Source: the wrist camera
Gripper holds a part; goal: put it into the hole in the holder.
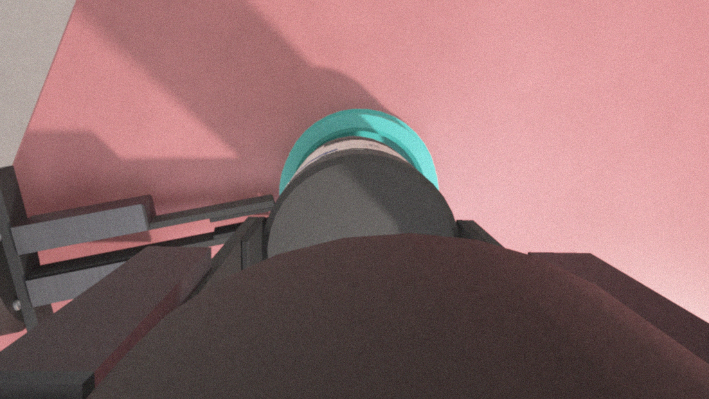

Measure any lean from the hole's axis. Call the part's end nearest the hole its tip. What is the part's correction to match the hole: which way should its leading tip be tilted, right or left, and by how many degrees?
Right, 2.4 degrees

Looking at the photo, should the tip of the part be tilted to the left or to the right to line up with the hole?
To the right.

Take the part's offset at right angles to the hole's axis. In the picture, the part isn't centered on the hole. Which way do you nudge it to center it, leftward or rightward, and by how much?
Rightward, 1.8 mm

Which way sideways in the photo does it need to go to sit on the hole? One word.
right

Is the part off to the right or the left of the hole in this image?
The left
